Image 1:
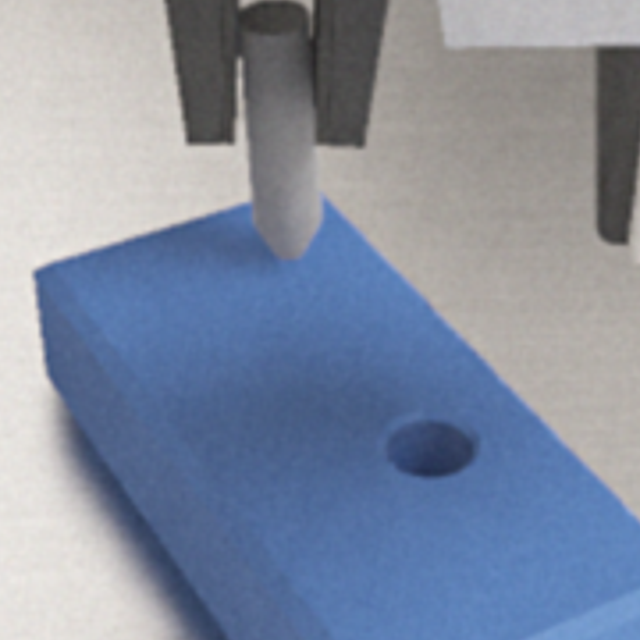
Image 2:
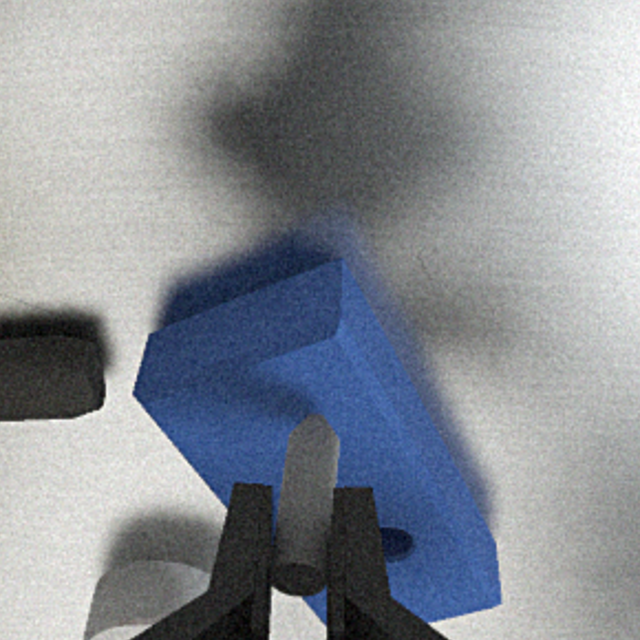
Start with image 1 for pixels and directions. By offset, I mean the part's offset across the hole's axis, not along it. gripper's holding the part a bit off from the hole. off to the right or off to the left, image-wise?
to the left

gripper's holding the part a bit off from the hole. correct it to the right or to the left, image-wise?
to the right

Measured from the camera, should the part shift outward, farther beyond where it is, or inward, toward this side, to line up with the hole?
Inward

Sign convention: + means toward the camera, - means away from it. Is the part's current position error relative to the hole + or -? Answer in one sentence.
The error is -.

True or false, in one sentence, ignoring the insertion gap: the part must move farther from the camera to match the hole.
False, it must not move farther from the camera.

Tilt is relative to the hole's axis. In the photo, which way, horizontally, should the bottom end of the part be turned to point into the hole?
Left

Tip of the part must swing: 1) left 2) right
1

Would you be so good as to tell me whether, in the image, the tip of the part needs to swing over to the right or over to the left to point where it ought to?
It needs to swing 2° over to the left.
